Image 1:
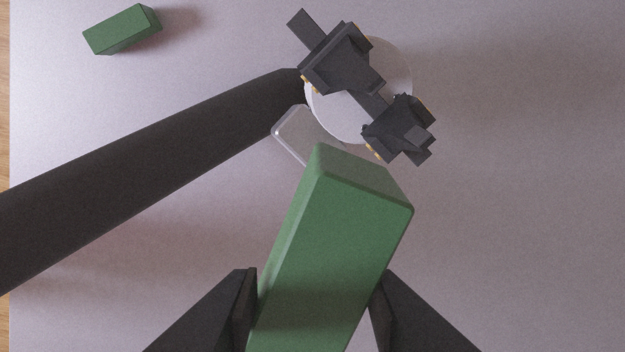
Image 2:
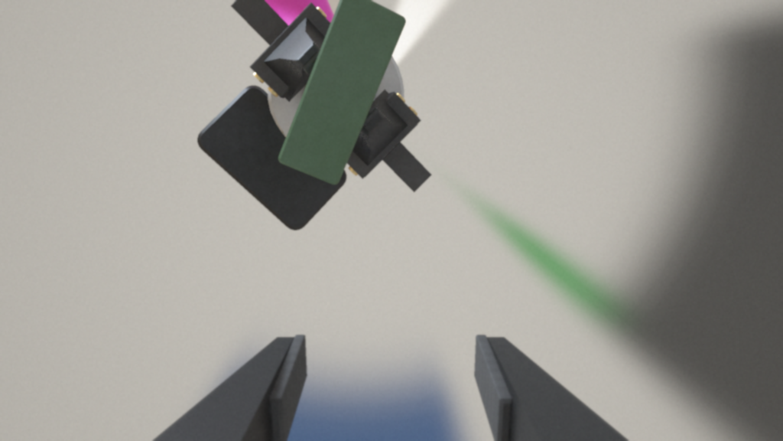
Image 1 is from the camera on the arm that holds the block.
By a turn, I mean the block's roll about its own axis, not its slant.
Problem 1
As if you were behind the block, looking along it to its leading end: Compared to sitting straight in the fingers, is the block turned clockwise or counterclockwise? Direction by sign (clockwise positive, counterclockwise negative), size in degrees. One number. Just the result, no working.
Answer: 22
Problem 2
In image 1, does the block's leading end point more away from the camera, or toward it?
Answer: away
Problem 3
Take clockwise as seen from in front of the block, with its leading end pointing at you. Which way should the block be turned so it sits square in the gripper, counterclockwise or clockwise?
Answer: clockwise
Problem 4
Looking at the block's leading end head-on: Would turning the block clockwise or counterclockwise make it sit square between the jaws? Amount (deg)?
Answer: 22 deg clockwise
